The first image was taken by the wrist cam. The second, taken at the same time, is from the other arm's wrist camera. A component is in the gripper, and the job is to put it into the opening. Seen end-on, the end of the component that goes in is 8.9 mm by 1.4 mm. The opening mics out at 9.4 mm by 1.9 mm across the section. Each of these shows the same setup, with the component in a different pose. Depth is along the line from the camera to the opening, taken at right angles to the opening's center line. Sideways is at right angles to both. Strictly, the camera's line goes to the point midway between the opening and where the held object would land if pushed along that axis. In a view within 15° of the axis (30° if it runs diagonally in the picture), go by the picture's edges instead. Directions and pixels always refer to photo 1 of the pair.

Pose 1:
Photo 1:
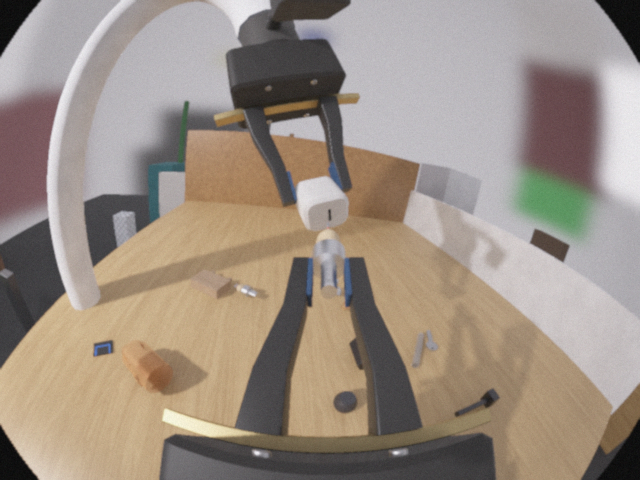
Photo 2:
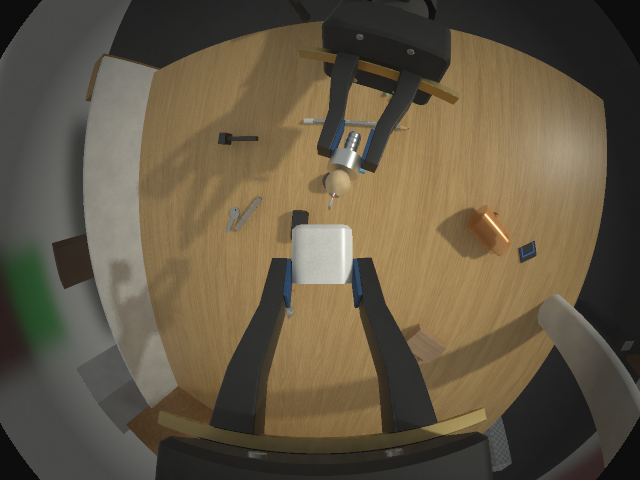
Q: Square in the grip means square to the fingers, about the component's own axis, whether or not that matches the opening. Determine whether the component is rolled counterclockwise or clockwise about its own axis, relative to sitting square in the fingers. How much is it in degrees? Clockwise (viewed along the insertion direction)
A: 0°
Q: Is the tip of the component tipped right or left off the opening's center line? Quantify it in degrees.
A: 18° right
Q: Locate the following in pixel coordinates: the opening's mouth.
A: [329, 215]

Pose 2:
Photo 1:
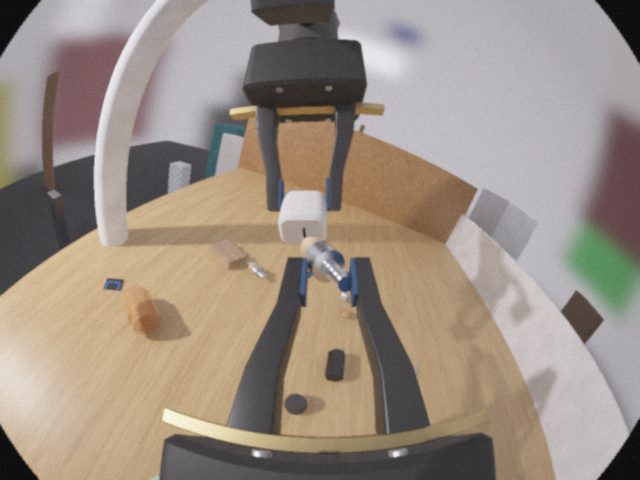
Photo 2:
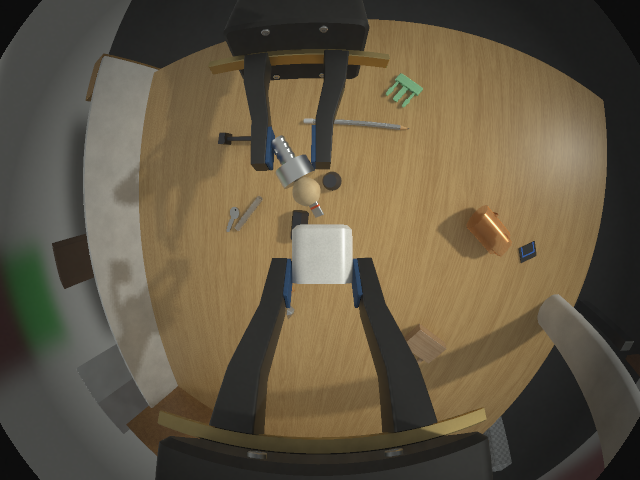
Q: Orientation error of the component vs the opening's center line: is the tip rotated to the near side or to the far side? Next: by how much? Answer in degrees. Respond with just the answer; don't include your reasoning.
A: 18° to the far side
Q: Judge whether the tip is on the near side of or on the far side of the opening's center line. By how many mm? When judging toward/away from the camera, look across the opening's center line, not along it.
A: 0 mm
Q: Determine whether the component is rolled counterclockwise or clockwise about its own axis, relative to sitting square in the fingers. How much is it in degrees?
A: 30° counterclockwise
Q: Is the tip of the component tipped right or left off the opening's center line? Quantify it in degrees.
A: 27° left
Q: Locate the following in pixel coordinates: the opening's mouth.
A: [304, 232]

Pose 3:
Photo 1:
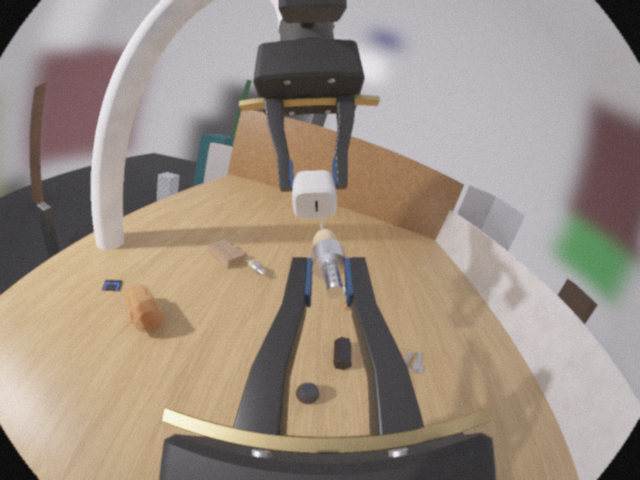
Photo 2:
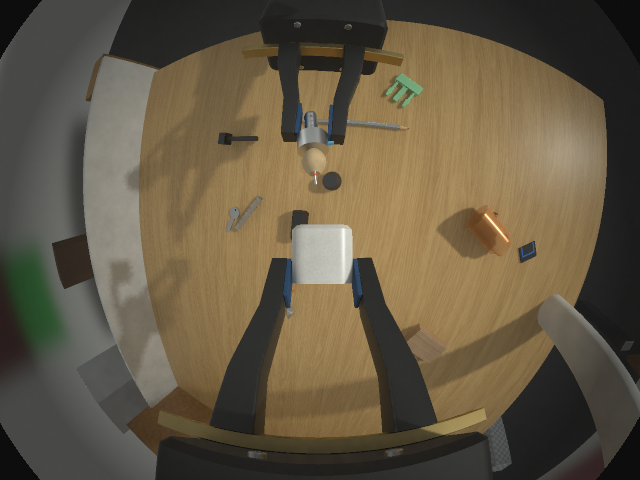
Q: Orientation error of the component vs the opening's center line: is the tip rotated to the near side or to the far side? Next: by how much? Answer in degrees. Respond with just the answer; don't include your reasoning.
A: 1° to the near side
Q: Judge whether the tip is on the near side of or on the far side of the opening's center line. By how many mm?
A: 0 mm
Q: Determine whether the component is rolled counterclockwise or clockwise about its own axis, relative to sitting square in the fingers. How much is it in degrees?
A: 0°
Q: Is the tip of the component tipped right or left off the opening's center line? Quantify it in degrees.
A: 4° left
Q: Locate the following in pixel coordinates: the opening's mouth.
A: [316, 206]
